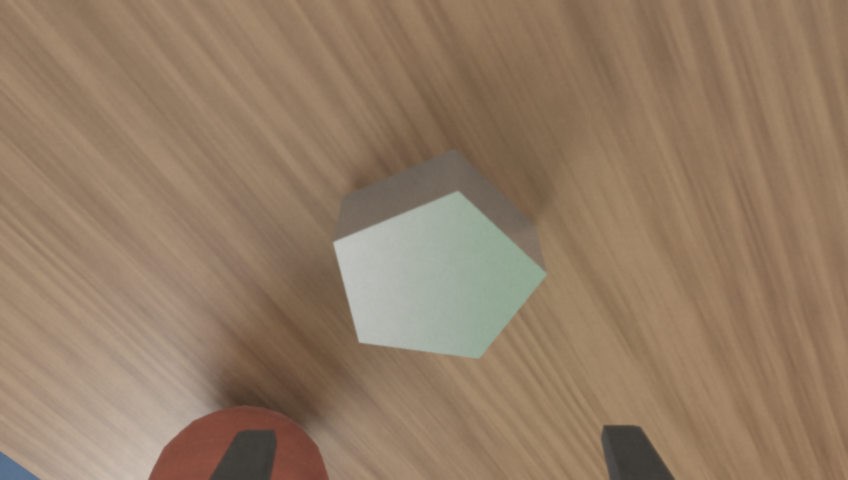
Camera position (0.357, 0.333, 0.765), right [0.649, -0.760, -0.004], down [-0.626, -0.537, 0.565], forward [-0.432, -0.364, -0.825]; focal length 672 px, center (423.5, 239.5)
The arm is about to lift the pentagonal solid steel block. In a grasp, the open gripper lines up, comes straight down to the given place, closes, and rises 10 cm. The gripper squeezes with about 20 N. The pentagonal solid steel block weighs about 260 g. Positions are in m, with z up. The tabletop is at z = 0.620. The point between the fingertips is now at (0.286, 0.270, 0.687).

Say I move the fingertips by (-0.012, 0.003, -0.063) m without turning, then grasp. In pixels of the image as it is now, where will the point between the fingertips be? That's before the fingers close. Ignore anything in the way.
(396, 256)

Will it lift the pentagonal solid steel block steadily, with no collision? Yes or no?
No

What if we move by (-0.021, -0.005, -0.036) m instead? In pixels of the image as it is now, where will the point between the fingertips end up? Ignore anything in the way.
(391, 364)

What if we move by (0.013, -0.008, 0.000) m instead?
(521, 415)
